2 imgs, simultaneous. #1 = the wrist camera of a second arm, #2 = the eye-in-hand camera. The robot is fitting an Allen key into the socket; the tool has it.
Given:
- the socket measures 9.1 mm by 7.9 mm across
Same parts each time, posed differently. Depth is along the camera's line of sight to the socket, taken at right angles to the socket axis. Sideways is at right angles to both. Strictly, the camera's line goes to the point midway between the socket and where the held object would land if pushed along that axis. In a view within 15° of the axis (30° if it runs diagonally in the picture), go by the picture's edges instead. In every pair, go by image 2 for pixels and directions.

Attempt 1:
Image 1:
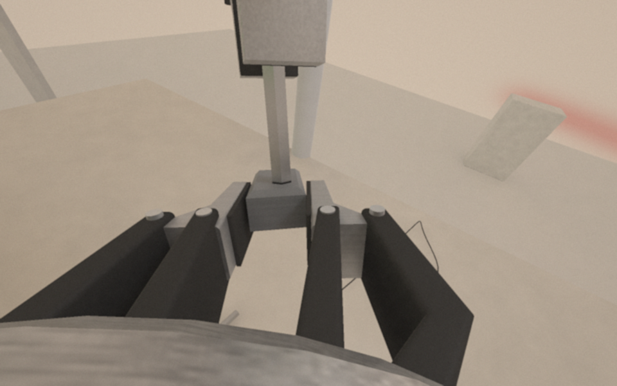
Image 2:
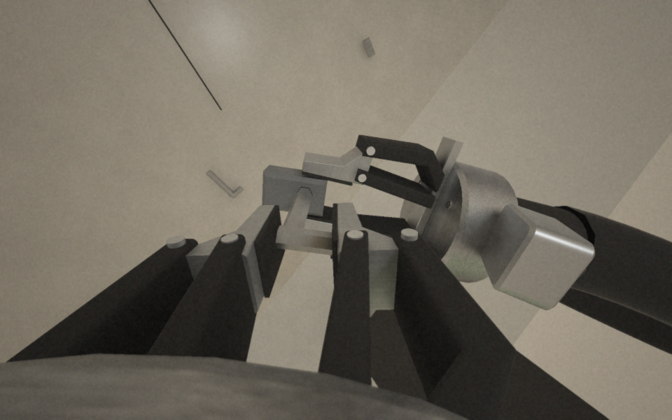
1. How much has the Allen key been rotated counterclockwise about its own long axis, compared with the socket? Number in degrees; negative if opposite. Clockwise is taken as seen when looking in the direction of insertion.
0.0
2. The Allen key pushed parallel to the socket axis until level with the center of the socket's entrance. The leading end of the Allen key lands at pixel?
(304, 193)

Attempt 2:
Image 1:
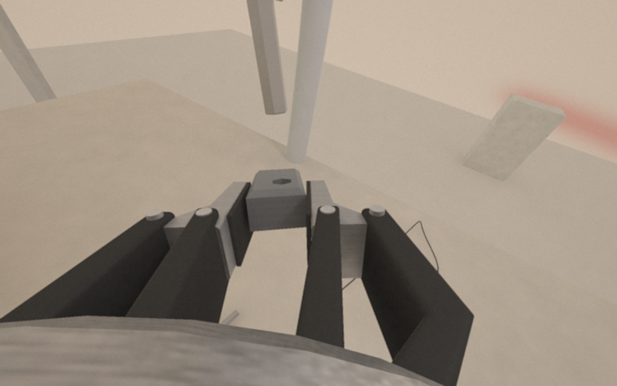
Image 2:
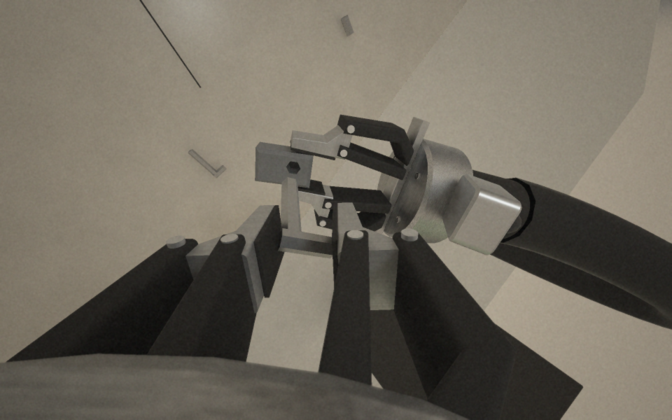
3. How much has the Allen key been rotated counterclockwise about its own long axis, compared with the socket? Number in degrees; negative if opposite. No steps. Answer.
-9.5
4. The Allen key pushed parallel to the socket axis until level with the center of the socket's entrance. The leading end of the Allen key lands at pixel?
(293, 167)

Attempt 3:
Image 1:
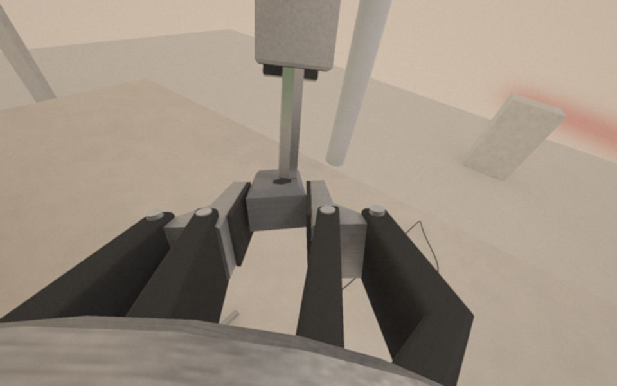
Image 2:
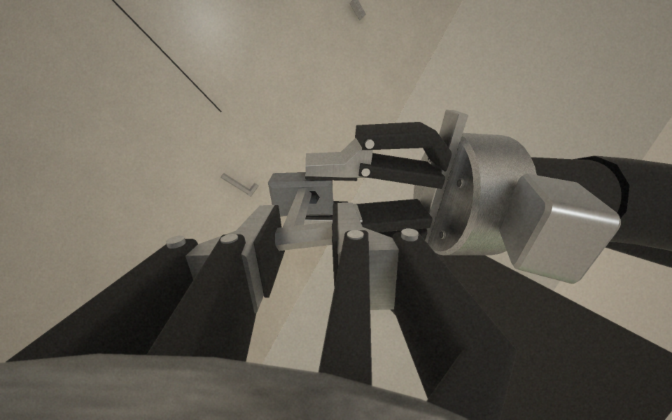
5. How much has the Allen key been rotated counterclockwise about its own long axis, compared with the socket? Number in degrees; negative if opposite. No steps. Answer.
5.5
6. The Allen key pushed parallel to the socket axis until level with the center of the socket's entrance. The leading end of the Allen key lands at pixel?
(304, 194)

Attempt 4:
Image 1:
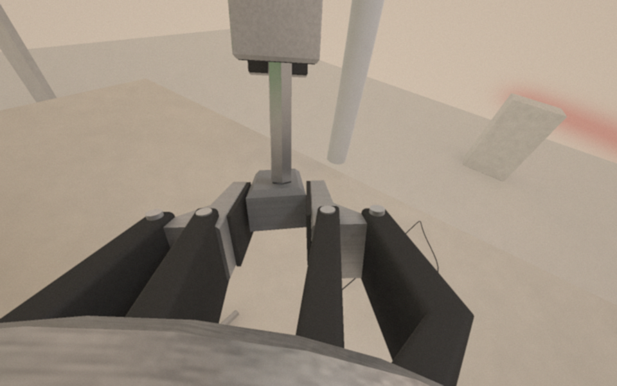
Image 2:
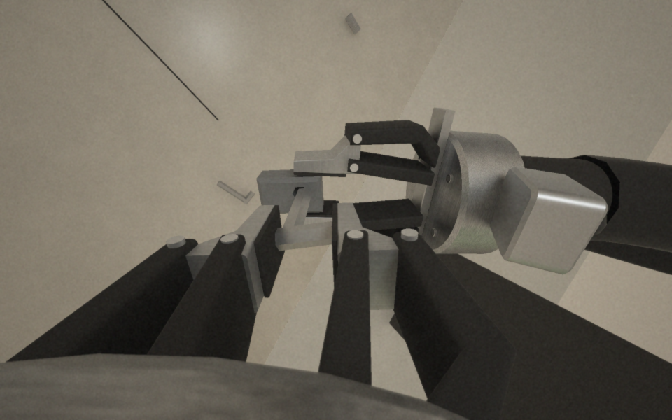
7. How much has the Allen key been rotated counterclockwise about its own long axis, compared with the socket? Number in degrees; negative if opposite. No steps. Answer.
6.1
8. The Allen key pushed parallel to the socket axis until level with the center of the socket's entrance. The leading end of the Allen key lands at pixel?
(304, 193)

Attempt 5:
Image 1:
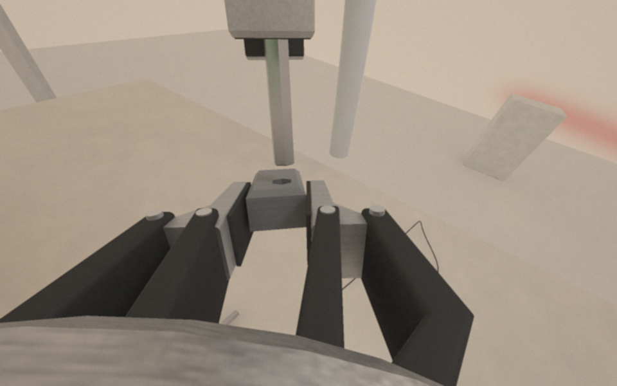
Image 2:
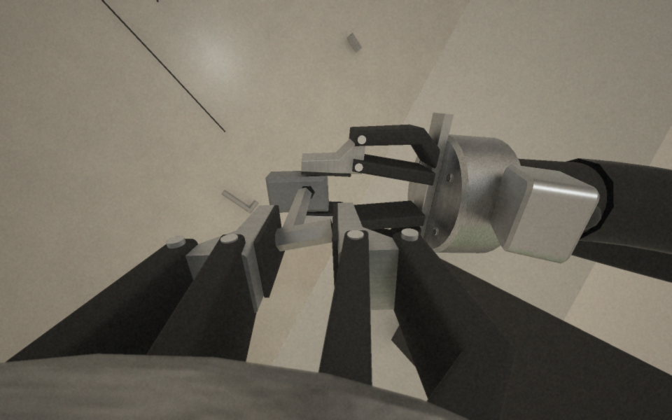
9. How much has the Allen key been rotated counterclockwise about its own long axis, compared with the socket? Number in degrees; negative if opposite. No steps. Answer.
9.2
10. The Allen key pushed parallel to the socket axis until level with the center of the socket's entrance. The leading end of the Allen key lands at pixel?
(305, 190)

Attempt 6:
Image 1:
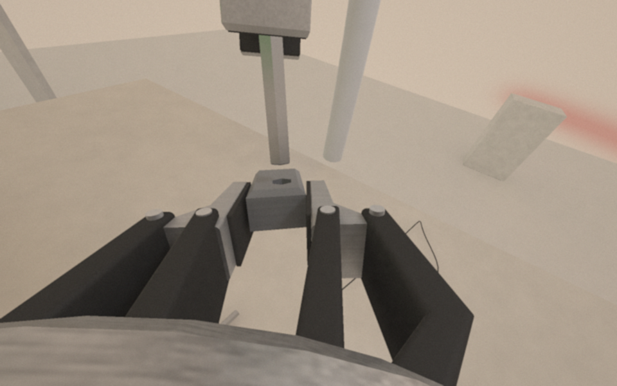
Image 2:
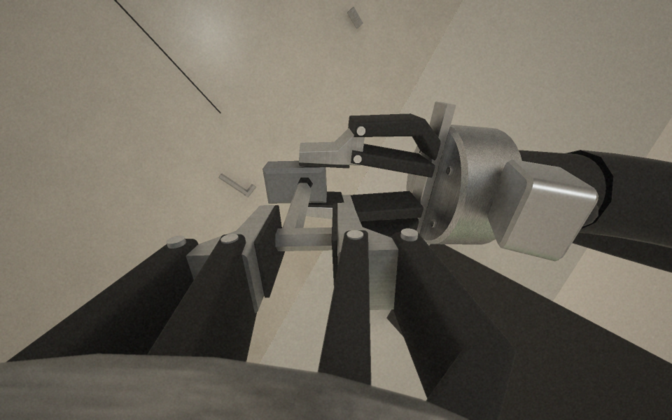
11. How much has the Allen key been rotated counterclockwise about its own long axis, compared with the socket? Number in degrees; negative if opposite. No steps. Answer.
0.0
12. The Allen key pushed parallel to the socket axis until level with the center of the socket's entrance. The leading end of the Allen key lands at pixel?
(305, 183)
